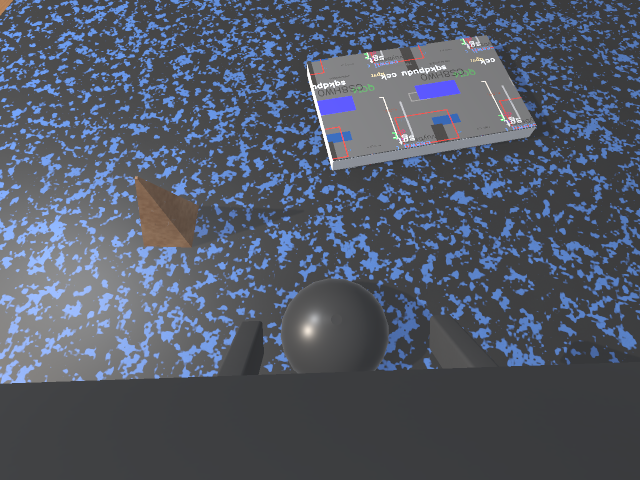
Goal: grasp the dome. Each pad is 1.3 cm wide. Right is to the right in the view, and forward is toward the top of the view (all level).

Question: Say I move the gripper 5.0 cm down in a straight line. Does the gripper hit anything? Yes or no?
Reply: No
